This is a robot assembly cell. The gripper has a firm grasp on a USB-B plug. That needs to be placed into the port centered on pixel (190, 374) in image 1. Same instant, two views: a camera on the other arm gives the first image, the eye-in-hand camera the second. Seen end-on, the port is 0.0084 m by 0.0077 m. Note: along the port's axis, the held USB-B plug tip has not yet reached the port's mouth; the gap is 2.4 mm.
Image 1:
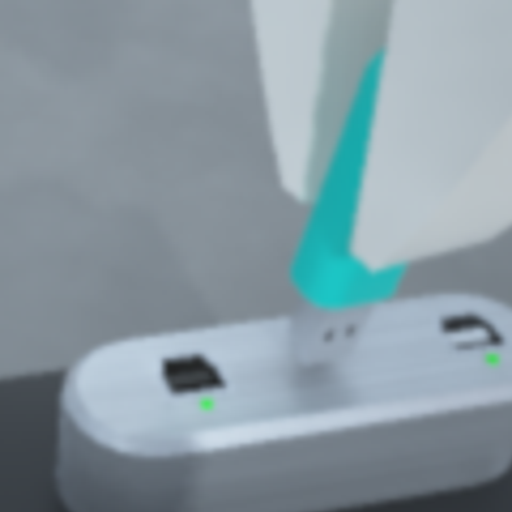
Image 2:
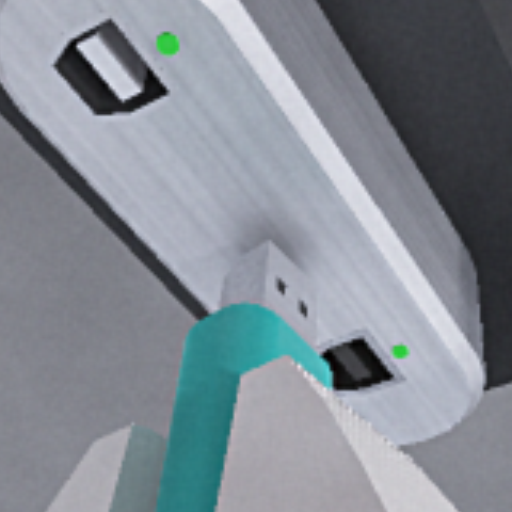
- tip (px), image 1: (314, 345)
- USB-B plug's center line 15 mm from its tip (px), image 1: (347, 266)
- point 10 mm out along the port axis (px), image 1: (200, 321)
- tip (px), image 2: (267, 279)
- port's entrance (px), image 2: (350, 367)
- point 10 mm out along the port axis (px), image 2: (348, 433)
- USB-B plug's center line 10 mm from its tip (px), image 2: (261, 343)
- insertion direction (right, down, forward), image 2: [0.00, -0.77, 0.64]
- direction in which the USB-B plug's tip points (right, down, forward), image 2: [-0.03, -0.70, 0.71]
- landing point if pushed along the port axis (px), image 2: (268, 263)
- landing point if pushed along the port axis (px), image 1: (311, 357)

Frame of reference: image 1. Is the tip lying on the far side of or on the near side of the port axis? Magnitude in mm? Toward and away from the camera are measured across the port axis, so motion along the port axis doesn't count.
far side, 9 mm
